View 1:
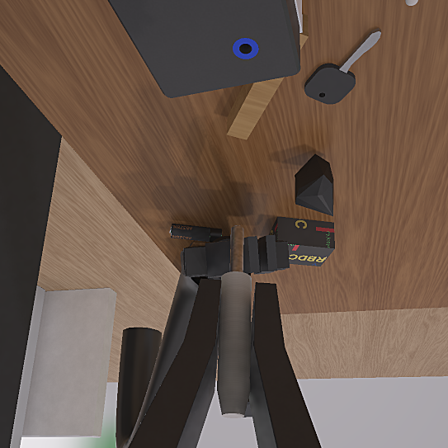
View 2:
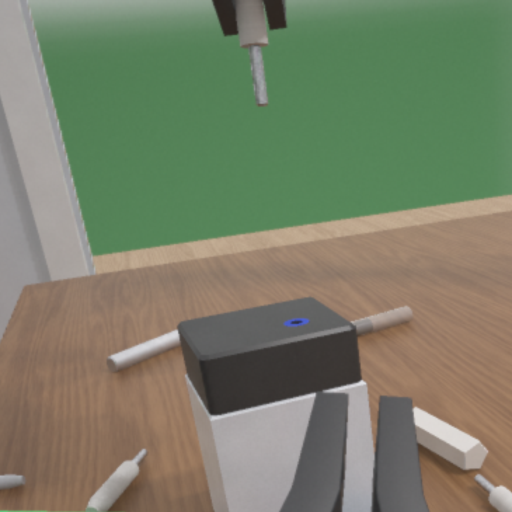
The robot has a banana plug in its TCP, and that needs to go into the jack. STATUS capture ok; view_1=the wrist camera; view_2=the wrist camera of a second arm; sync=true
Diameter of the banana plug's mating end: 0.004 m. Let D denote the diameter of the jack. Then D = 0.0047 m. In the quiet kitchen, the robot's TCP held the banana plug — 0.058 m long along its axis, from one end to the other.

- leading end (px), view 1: [237, 227]
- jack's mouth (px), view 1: [245, 48]
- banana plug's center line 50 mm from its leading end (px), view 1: [233, 384]
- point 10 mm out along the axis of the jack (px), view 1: [245, 70]
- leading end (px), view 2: [262, 106]
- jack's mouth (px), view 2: [296, 322]
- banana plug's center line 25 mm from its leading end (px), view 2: [251, 21]
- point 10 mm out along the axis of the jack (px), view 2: [292, 295]
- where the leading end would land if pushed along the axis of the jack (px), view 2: [293, 321]
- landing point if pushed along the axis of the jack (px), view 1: [242, 44]

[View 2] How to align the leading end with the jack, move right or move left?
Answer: right

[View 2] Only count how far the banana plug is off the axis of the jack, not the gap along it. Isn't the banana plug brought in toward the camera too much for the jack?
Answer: No

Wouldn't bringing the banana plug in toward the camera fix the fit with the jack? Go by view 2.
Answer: Yes

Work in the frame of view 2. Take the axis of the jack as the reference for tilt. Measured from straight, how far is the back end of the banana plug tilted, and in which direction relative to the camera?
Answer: 6°, away from the camera

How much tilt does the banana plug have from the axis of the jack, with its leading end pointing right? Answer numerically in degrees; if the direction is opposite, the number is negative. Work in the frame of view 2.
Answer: -1

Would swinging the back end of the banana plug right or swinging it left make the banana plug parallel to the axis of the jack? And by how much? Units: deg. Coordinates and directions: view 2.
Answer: left, 1°
